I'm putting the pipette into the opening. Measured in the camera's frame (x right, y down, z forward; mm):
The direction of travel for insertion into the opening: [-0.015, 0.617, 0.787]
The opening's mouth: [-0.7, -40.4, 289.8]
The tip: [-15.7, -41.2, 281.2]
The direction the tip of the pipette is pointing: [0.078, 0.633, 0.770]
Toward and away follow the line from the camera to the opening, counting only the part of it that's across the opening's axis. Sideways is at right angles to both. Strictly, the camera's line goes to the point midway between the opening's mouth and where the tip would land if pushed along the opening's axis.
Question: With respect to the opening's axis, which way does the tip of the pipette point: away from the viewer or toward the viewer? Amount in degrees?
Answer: 1.5° toward
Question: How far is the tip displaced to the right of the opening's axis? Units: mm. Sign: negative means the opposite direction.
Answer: -15.3
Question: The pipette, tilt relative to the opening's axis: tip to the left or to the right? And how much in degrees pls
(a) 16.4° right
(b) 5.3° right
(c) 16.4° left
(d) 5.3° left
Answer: b
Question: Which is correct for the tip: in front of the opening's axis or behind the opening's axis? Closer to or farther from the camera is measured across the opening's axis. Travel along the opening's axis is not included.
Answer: In front
